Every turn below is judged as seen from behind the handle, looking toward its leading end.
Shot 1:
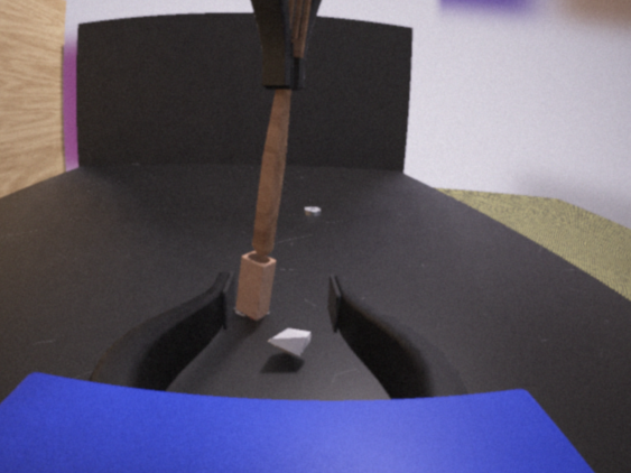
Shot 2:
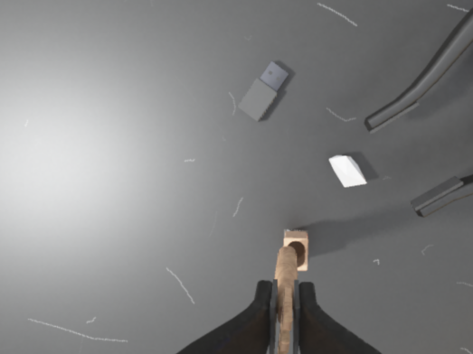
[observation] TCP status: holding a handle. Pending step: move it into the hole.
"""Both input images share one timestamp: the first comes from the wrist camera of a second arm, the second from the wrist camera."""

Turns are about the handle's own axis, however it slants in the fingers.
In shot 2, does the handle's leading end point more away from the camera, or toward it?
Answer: away
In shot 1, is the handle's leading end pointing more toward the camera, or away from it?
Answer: away
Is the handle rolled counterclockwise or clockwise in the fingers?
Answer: clockwise
